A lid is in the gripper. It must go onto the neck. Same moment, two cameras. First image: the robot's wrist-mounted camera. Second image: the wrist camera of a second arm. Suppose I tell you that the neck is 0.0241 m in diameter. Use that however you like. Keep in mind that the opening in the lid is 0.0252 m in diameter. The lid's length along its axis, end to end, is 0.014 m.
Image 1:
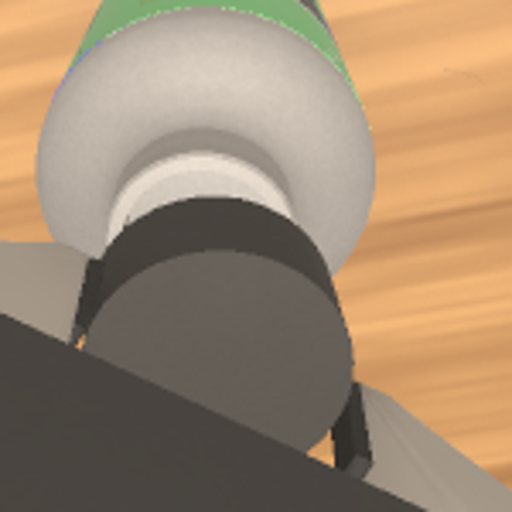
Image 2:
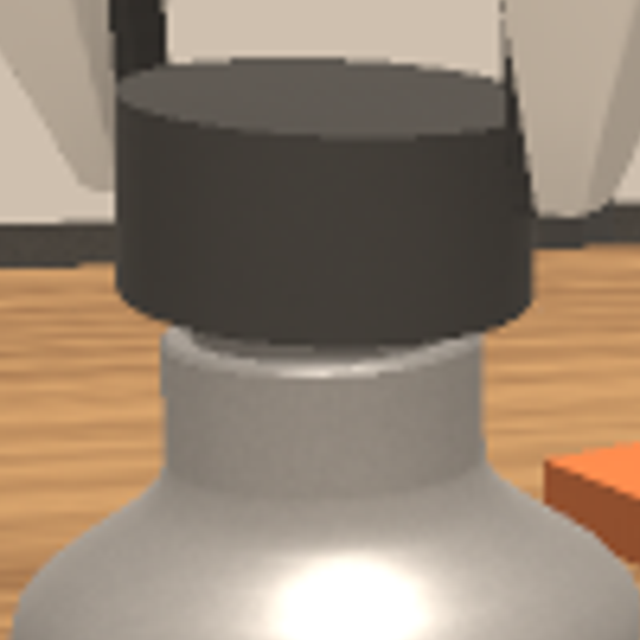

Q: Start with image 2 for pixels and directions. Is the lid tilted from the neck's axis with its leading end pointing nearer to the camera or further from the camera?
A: further
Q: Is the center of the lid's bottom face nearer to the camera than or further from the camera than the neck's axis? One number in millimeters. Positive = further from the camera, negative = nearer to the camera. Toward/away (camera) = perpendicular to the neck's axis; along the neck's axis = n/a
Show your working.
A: Image 2: leading end at (325, 292), neck at (321, 330)
Image 1: leading end at (210, 306), neck at (201, 245)
Let g be the gap along the axis, d the offset away from image 2's camera, and s the offset to the right in image 2
s ≈ 0.4 mm
In image 2 it looks 2.8 mm out along the axis: 0.97 g + 0.23 d = 2.8
In image 1 it looks 7.4 mm out along the axis: 0.42 g - 0.89 d - 0.15 s = 7.4
Solving: g = 4.4 mm, d = -6.3 mm
Answer: -6.3
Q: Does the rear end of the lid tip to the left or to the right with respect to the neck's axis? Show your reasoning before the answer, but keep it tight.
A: Leading end at (325, 292)
10 mm back along its center line: (328, 154)
If it were straight, that would be at (321, 153)
The difference has a component of 7.3 px to the right
At about 14.21 px/mm, that's 7.3 / 14.21 = 0.5 mm
Its rear end leans asin(0.5 / 10) = 3° that way, so its leading end points to the left
Answer: right
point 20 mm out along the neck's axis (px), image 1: (198, 324)
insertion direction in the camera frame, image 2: [0.00, 0.95, 0.30]
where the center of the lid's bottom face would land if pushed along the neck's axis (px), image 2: (327, 350)
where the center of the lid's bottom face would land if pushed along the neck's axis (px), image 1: (210, 290)
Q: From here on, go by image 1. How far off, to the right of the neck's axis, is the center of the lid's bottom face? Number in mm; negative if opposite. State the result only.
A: 1.4
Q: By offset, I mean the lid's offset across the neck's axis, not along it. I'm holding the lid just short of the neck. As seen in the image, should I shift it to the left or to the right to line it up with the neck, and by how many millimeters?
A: To the left, 1.4 mm
